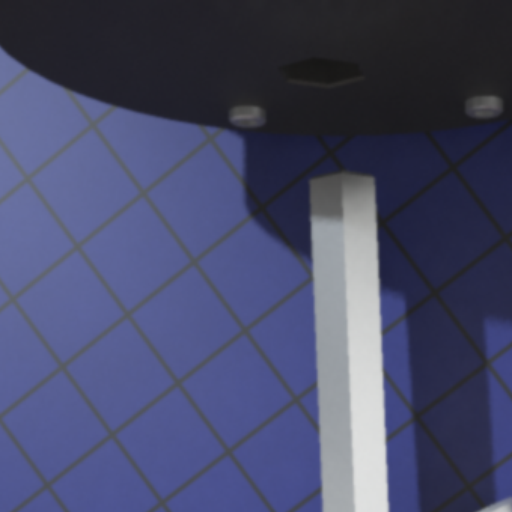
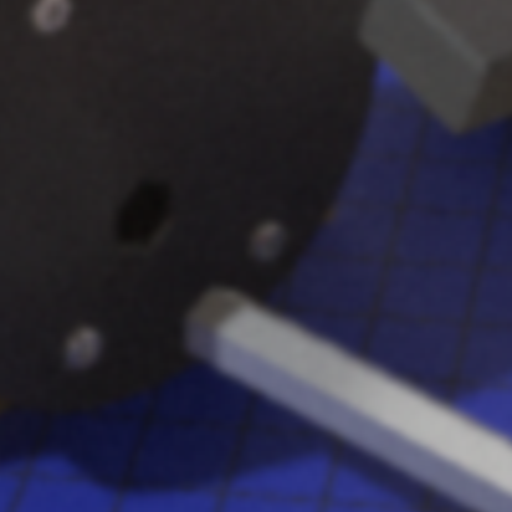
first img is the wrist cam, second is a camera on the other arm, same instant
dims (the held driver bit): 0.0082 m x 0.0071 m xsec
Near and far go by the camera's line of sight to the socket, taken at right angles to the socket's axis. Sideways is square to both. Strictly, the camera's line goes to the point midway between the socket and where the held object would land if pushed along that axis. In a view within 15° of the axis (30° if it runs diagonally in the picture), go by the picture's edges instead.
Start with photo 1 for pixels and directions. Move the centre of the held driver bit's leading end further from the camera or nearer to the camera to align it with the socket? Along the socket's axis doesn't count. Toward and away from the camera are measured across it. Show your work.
Photo 1: tip at (342, 179), socket at (321, 73)
Photo 2: tip at (208, 319), socket at (145, 215)
Let g be the gap along the axis, d the offset away from photo 1's camera, and s the offset to the right in photo 1
s ≈ 2.1 mm
In photo 1 it looks 11.0 mm out along the axis: 0.95 g + 0.31 d = 11.0
In photo 2 it looks 5.9 mm across the axis (down is positive): 0.76 d - 0.65 s = 5.9
Solving: g = 8.5 mm, d = 9.6 mm
So: nearer

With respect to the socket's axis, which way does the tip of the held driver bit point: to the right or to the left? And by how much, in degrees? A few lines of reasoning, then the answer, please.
Tip at (342, 179)
30 mm back along its center line: (353, 448)
If it were straight, that would be at (344, 449)
The difference has a component of 8.9 px to the right
At about 8.92 px/mm, that's 8.9 / 8.92 = 1.0 mm
Its rear end leans asin(1.0 / 30) = 2° that way, so its tip points to the left
So: 2 degrees left
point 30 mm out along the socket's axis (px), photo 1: (324, 365)
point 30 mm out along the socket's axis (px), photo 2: (340, 336)
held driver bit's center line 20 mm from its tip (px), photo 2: (342, 392)
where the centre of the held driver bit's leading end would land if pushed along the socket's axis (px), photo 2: (156, 286)
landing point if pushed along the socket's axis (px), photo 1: (341, 101)
